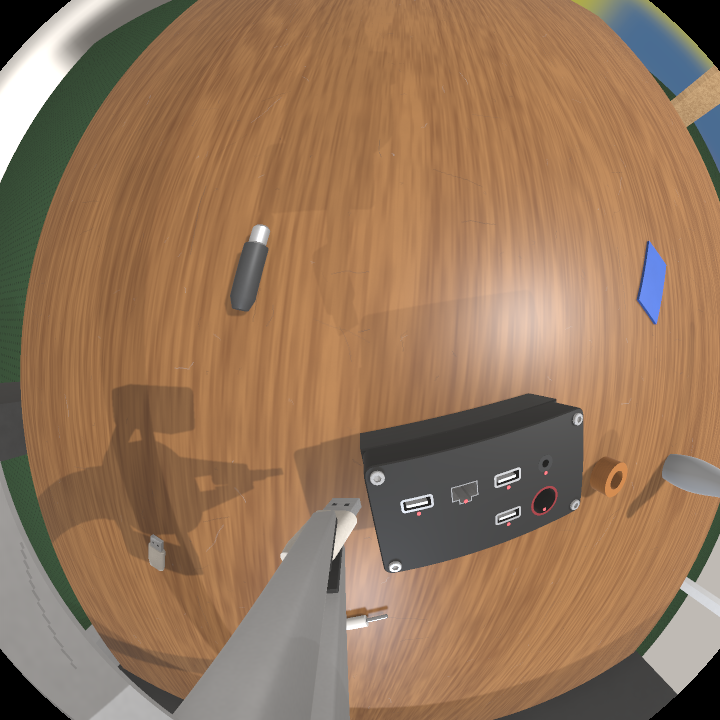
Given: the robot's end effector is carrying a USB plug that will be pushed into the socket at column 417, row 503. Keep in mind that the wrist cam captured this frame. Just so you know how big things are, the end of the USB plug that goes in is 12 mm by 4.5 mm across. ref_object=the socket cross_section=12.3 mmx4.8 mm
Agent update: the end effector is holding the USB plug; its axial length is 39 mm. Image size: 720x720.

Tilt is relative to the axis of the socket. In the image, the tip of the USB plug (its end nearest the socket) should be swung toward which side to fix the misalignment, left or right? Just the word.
left

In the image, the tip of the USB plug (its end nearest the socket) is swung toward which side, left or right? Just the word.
right

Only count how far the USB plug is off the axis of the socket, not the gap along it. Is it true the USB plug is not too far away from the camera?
Yes

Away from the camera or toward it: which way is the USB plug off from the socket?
toward

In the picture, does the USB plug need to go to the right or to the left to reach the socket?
It needs to go to the right.

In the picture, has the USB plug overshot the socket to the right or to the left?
It has overshot to the left.

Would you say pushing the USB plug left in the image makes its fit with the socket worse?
Yes
